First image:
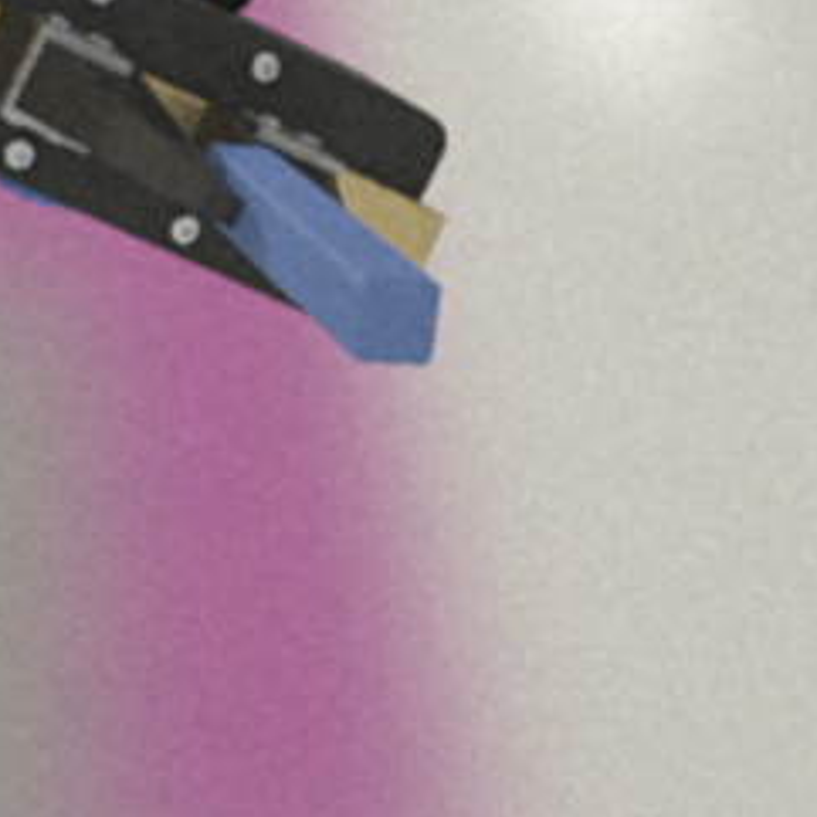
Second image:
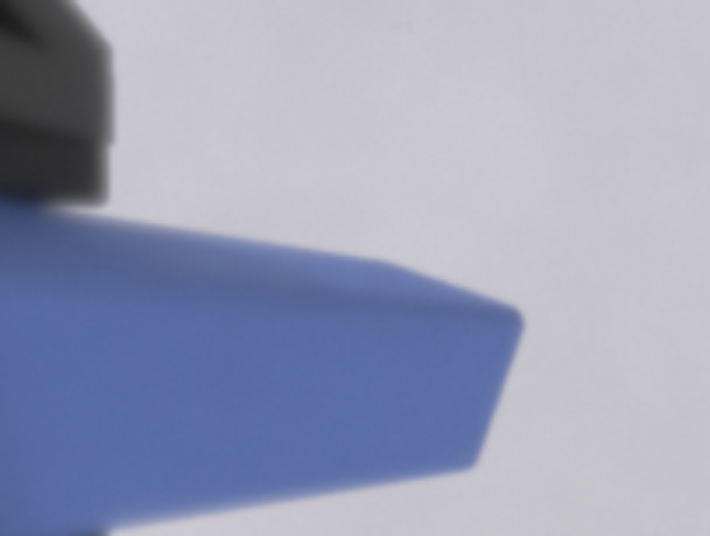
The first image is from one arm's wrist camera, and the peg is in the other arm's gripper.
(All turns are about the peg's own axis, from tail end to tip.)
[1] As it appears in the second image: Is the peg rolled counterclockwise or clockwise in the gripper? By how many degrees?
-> clockwise, 19.5 degrees
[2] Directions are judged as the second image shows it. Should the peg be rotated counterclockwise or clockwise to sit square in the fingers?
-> counterclockwise
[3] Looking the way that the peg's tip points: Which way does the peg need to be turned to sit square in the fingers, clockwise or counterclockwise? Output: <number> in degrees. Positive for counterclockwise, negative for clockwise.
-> 19.5
